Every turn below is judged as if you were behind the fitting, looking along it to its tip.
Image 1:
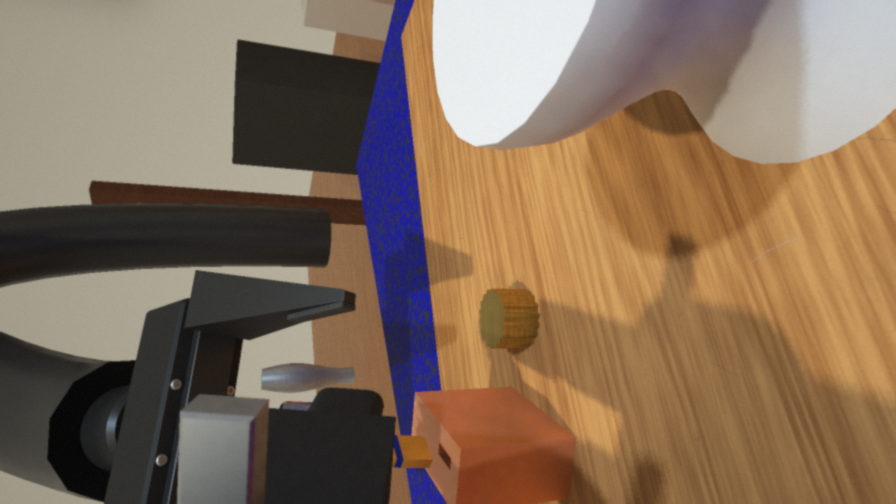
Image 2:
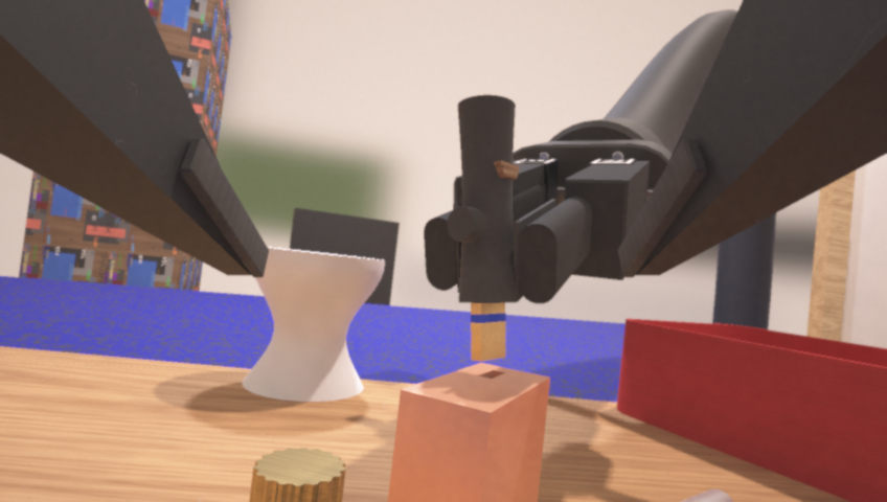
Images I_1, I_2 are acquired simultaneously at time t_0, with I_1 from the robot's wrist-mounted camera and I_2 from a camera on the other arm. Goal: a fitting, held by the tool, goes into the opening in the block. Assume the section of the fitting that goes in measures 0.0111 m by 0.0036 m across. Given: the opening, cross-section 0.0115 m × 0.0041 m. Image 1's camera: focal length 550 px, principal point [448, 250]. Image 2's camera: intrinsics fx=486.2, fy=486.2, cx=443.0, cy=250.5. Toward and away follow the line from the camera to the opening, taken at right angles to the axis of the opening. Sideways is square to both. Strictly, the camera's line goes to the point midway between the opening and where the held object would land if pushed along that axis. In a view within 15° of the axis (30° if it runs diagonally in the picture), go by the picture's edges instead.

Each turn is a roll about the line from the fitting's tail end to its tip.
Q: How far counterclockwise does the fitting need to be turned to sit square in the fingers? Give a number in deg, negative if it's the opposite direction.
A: +17

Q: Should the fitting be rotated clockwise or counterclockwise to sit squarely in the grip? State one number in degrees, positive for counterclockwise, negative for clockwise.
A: +17
